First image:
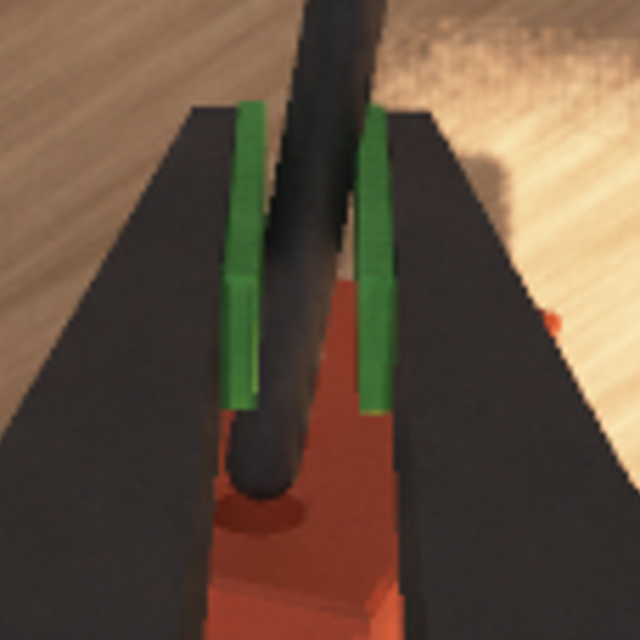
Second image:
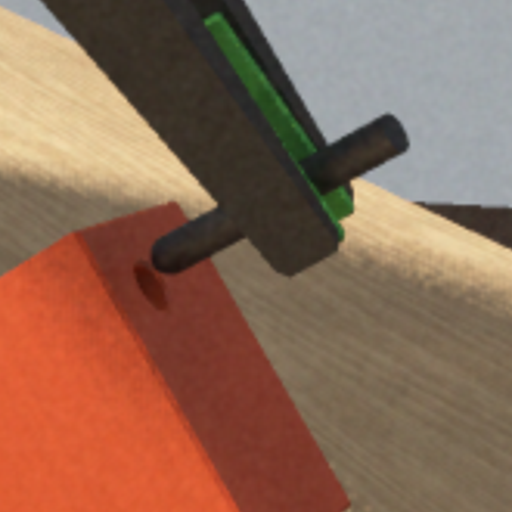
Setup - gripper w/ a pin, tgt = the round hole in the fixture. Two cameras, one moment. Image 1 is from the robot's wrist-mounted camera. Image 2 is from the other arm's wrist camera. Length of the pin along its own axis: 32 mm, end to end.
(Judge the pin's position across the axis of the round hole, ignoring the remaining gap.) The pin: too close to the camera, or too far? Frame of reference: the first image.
Too close
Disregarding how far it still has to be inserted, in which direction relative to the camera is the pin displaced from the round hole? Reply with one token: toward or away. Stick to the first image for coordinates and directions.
toward
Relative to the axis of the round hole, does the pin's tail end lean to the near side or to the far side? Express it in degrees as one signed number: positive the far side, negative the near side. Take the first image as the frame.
0
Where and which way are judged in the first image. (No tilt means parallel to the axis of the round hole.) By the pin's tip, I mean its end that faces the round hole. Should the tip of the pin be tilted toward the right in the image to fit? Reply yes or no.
yes
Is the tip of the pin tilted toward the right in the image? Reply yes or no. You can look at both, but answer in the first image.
no
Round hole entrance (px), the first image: (257, 506)
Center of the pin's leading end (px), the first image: (257, 495)
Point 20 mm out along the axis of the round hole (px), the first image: (255, 189)
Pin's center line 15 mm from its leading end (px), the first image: (299, 258)
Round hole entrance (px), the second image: (153, 286)
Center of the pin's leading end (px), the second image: (155, 263)
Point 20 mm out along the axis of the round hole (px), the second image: (302, 193)
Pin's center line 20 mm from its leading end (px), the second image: (299, 184)
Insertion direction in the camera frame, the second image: [-0.79, 0.50, 0.36]
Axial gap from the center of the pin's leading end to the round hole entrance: 0.0019 m
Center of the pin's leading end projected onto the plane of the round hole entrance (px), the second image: (141, 271)
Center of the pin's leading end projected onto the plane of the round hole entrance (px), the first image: (257, 524)
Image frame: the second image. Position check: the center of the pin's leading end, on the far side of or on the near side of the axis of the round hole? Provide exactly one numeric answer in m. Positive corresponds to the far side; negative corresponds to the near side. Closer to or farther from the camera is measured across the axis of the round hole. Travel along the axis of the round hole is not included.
-0.0005
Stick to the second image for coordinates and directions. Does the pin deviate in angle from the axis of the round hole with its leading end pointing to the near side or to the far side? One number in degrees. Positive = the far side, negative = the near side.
9
